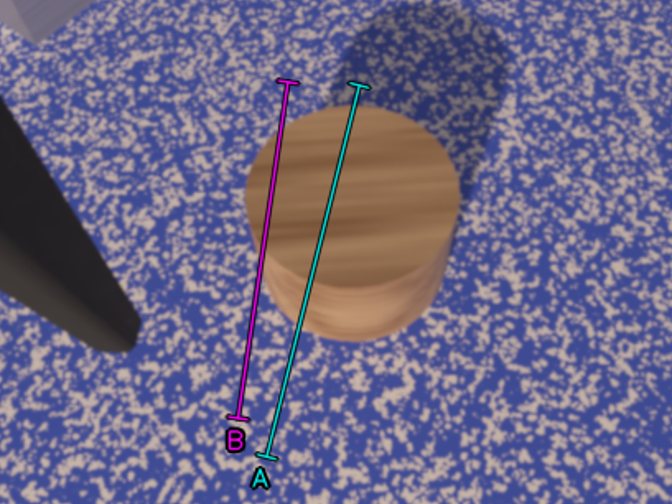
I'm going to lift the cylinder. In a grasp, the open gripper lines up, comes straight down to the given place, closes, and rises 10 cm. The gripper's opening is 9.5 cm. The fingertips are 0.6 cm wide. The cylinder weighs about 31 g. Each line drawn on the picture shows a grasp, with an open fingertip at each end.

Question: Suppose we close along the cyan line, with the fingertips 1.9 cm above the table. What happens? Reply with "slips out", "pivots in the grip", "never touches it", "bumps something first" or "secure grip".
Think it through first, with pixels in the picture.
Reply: Open fingertips: (266, 456) and (359, 85)
Way in: clear.
The fingers overlap it by 1.1 cm from their tips.
Width at the pads: 4.5 cm
Once gripped, the pads press on it about 10° from head-on.
Weight: about 31 g
Center of mass: (352, 224), 0.6 cm horizontally from the middle of where it's gripped
The pads can hold that.
Answer: secure grip
